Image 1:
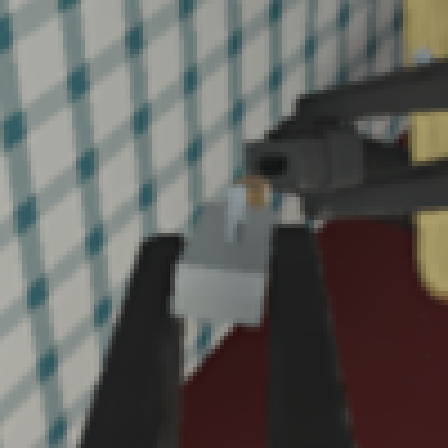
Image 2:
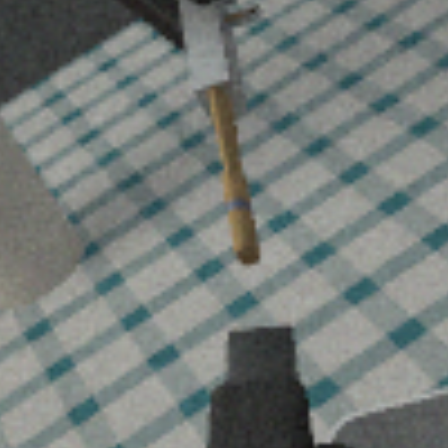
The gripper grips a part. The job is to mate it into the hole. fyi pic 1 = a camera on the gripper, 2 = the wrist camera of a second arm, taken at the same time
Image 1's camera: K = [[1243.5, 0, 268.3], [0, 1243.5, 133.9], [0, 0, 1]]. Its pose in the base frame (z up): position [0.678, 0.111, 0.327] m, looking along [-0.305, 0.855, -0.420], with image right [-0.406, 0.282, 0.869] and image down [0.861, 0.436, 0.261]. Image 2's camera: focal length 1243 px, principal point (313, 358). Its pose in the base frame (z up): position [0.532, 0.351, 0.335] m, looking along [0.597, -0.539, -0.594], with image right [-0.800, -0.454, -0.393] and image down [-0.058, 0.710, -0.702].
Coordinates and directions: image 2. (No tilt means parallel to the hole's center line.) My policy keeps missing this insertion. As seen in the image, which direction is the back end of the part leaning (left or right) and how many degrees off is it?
Left, 10 degrees
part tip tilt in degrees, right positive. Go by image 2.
10
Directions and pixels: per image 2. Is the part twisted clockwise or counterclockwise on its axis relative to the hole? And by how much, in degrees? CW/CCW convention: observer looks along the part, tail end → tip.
Unclear from this view: probably between 37° clockwise and 0°. A closer look or another angle would help.
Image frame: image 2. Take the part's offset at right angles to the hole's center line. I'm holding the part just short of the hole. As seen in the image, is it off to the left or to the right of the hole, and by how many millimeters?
To the left, 2.4 mm
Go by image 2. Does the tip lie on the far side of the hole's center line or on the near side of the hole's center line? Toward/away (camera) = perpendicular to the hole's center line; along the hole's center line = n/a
Near side
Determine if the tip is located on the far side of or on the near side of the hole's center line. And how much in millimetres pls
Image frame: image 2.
3.0 mm to the near side
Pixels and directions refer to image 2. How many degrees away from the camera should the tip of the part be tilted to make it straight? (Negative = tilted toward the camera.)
-20°
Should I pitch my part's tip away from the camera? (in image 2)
No.
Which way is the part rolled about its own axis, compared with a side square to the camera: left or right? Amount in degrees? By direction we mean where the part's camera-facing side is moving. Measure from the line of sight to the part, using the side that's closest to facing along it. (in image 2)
Hard to tell from this view: probably between 34° left and 3° right. A closer look or another angle would help.
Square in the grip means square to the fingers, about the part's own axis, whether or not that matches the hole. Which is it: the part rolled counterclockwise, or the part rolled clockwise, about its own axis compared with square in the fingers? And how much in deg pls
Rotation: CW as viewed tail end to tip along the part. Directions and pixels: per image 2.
Hard to tell from this view: probably between 21° clockwise and 16° counterclockwise. I'd look again from closer, or from another side.
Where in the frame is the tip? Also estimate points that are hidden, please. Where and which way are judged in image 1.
(251, 186)
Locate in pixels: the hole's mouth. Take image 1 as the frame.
(272, 165)
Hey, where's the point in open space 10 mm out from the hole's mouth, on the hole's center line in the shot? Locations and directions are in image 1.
(244, 170)
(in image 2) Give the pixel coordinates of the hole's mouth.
(264, 355)
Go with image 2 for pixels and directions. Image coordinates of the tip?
(247, 256)
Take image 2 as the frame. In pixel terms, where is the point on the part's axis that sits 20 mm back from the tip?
(226, 130)
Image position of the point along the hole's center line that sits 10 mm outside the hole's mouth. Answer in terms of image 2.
(265, 300)
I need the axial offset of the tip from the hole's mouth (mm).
14.8
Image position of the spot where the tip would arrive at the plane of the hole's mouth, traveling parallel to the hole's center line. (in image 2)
(244, 335)
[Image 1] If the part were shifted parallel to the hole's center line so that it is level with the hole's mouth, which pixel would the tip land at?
(293, 177)
